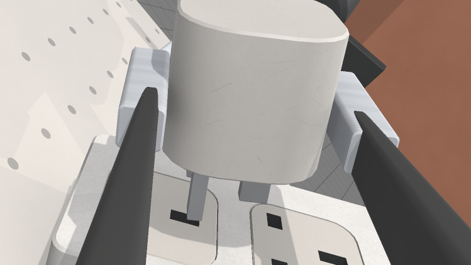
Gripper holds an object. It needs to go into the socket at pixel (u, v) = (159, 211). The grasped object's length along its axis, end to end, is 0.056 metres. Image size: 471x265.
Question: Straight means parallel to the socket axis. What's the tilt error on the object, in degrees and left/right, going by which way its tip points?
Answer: 9° right
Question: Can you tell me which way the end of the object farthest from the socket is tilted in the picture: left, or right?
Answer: Left
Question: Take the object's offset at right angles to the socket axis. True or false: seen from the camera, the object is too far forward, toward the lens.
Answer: False
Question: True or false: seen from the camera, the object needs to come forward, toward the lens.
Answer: True
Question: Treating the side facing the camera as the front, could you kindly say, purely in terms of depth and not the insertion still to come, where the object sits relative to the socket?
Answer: Behind it
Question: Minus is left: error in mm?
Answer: 17 mm
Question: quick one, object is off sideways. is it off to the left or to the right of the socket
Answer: to the right
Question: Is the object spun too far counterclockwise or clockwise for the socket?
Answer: Counterclockwise
